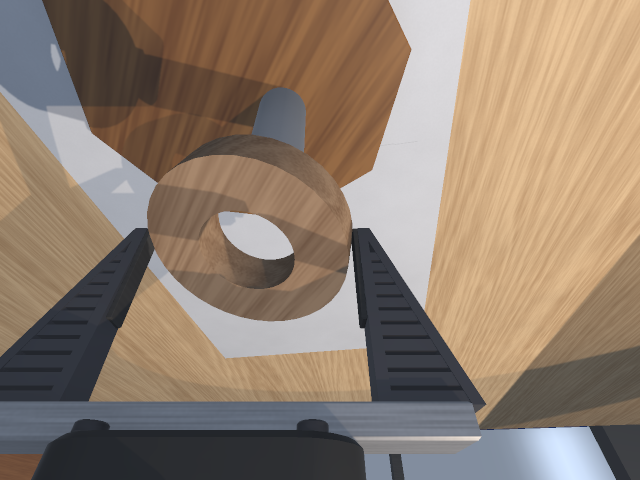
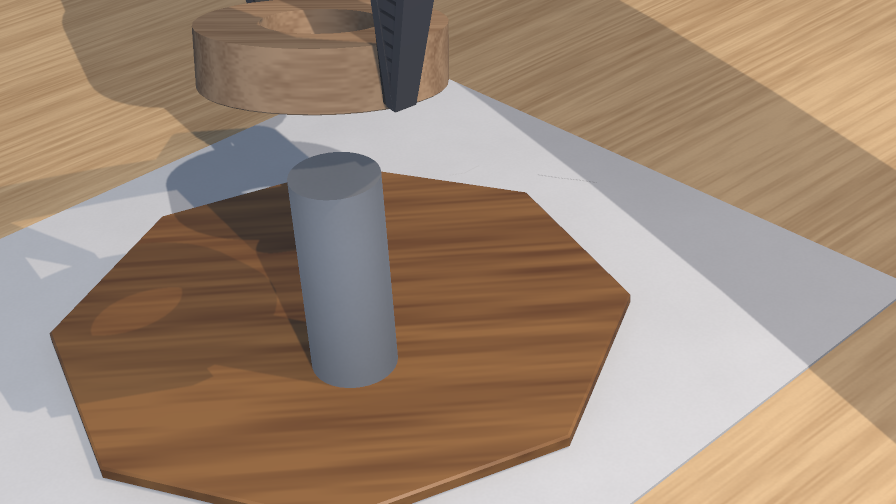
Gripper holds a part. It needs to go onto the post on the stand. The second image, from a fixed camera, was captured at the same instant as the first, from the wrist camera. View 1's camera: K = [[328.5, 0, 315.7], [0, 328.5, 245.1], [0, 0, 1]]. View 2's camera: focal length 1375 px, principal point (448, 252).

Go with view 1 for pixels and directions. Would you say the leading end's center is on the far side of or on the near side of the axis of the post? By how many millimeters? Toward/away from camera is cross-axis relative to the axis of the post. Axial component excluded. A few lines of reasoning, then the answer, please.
View 1: leading end at (261, 225), post at (271, 181)
View 2: leading end at (323, 82), post at (334, 175)
Let g be the gap along the axis, d the offset away from view 1's camera, and s the offset to the right in view 1
s ≈ -1.2 mm
In view 1 it looks 13.4 mm out along the axis: 0.6 g + 0.8 d + 0.01 s = 13.4
In view 2 it looks 20.2 mm out along the axis: 0.86 g - 0.12 d - 0.49 s = 20.2
Solving: g = 22.8 mm, d = -0.3 mm
=> 0.3 mm to the near side
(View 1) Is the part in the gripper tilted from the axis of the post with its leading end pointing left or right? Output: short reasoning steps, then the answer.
Leading end at (261, 225)
10 mm back along its center line: (250, 245)
If it were straight, that would be at (257, 250)
The difference has a component of 7.2 px left
At about 3.69 px/mm, that's 7.2 / 3.69 = 2.0 mm
Its back end leans asin(2.0 / 10) = 12° that way, so its leading end points right
=> right
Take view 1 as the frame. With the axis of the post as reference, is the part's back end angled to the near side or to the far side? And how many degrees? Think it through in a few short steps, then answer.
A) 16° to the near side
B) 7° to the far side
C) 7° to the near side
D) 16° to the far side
Leading end at (261, 225)
10 mm back along its center line: (250, 245)
If it were straight, that would be at (257, 250)
The difference has a component of 3.0 px to the near side
At about 2.41 px/mm, that's 3.0 / 2.41 = 1.2 mm
Its back end leans asin(1.2 / 10) = 7° that way, so its leading end points to the far side
=> C
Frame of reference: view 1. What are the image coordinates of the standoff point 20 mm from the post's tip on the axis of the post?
(265, 220)
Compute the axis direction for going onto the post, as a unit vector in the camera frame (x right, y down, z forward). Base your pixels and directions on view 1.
[0.00, -0.73, 0.68]
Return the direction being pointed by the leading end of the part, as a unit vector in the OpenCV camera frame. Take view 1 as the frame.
[0.16, -0.60, 0.78]
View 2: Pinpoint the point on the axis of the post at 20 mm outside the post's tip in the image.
(325, 96)
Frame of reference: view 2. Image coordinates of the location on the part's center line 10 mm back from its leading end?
(321, 36)
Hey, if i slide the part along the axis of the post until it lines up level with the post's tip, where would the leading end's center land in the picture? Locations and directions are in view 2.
(333, 172)
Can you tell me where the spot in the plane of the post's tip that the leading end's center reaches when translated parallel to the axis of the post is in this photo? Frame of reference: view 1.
(268, 180)
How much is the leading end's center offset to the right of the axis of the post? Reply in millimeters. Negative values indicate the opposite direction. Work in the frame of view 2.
-0.1
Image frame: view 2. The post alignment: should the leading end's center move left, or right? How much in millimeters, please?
0.1 mm right
